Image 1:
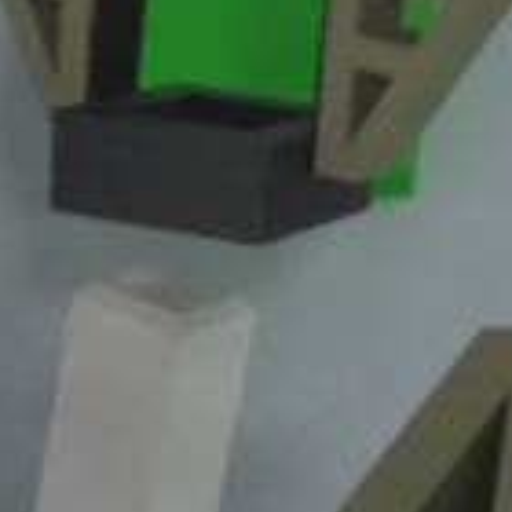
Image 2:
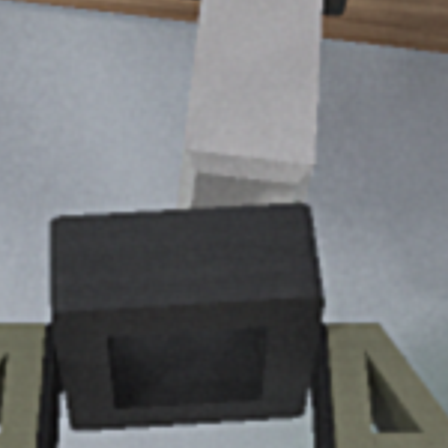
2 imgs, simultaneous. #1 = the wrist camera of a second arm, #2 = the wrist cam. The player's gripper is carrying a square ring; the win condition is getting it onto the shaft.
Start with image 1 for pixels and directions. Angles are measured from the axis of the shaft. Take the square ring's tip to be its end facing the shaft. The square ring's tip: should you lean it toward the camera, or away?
away
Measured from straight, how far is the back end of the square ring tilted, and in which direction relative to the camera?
6°, away from the camera
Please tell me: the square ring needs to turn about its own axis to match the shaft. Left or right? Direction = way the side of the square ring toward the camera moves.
Left
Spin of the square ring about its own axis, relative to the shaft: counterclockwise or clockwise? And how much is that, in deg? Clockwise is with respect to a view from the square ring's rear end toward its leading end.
Counterclockwise, 4°
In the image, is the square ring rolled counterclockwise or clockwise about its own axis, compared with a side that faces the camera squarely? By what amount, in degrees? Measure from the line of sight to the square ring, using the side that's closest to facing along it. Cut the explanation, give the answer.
Clockwise, 29°
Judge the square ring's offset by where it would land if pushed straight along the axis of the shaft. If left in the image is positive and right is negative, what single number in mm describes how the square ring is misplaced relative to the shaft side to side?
-2.5 mm
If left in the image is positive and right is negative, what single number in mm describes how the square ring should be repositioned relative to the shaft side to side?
+2.5 mm
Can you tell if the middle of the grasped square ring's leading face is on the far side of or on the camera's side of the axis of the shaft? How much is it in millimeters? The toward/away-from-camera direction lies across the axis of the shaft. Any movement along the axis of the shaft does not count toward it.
Camera's side, 4.1 mm
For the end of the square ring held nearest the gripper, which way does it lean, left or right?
left
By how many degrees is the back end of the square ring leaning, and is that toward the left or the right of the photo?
7°, toward the left.
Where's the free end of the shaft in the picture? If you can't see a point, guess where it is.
[168, 289]
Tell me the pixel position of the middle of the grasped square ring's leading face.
[214, 210]
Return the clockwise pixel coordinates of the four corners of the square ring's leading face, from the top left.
[44, 210], [172, 175], [374, 209], [261, 248]
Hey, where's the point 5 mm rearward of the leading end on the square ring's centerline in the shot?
[217, 150]
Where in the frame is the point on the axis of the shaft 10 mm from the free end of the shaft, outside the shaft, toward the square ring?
[188, 178]
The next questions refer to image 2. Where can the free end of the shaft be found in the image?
[240, 209]
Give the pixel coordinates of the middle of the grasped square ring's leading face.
[180, 277]
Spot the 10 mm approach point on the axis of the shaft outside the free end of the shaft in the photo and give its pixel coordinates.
[231, 308]
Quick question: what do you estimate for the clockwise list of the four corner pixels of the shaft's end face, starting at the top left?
[195, 172], [296, 184], [282, 243], [187, 232]
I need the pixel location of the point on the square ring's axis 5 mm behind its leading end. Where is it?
[185, 332]
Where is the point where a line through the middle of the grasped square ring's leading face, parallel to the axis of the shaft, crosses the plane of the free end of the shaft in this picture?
[191, 186]
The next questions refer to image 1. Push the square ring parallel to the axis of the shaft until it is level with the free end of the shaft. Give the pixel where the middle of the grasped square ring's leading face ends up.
[195, 311]
